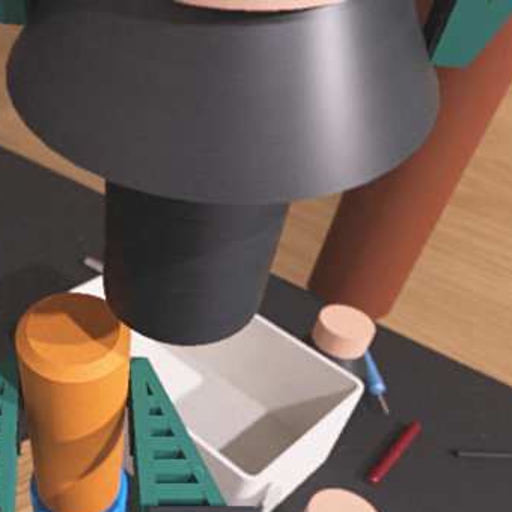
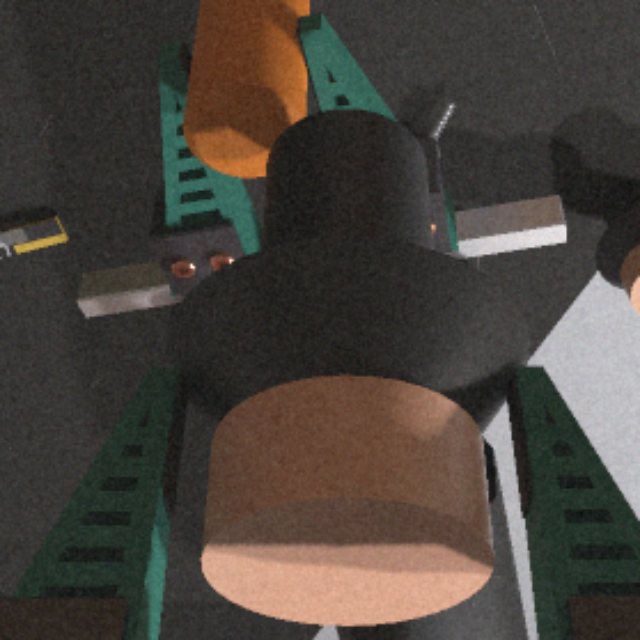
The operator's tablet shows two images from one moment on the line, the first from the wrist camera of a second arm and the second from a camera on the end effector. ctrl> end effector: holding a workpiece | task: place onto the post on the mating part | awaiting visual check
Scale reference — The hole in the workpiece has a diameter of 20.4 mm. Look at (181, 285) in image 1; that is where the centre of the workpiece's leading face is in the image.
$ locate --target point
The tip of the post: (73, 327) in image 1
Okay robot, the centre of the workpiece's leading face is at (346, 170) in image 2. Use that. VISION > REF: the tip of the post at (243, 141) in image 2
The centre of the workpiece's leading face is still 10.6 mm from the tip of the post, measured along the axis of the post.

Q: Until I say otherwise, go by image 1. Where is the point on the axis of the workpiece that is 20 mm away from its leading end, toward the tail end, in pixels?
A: (197, 182)
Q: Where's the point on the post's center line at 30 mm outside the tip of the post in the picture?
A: (69, 186)
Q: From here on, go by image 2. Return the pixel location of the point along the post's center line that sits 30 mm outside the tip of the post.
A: (231, 280)
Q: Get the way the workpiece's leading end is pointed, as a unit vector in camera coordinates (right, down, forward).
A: [-0.01, -0.80, 0.61]
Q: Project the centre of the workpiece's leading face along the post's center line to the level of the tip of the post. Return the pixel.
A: (346, 124)
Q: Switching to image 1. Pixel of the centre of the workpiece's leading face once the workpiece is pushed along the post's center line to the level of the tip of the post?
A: (174, 328)
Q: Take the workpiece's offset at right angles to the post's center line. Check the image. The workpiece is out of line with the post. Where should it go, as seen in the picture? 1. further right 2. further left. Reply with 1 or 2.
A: 2
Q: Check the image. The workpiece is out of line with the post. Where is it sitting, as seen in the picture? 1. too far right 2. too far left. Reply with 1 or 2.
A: 1
